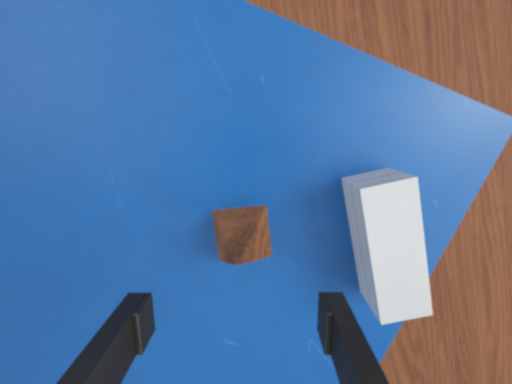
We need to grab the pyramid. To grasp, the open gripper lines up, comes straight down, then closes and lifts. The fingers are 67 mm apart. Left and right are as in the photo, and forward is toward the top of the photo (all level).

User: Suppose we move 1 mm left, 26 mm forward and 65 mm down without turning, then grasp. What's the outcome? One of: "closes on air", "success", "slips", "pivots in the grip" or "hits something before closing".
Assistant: closes on air

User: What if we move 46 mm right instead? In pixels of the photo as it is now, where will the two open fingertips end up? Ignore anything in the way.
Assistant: (266, 311) and (431, 311)

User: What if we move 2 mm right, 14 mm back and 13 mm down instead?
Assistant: (170, 321) and (315, 320)
